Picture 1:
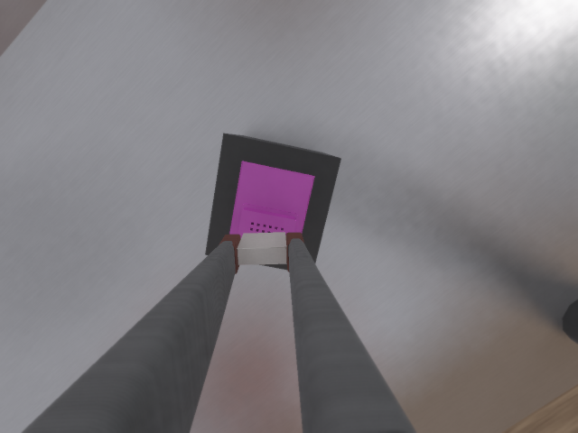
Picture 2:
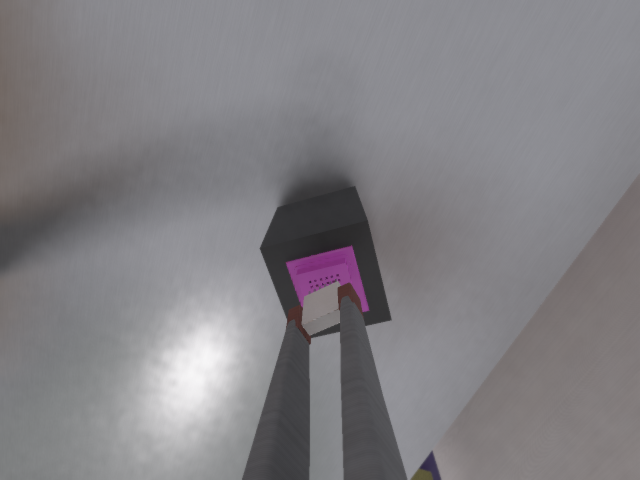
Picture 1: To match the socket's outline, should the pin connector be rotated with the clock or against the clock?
with

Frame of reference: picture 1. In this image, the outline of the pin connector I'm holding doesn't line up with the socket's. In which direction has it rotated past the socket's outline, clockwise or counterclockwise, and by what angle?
Counterclockwise, 13°.

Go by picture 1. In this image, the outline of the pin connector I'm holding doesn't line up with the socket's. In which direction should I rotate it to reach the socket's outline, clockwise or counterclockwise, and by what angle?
Clockwise, 13°.

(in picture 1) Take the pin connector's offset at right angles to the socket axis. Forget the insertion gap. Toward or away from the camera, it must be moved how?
Toward the camera

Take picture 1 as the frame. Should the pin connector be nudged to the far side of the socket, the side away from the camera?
No

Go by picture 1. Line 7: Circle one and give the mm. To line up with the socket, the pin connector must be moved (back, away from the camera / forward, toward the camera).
Forward, toward the camera, 1.2 mm

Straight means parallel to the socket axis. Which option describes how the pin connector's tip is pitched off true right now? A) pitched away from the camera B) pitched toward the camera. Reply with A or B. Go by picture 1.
A

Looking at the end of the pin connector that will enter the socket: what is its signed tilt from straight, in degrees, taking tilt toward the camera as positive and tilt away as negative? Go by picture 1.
-2°

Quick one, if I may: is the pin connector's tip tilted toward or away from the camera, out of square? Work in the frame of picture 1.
Away
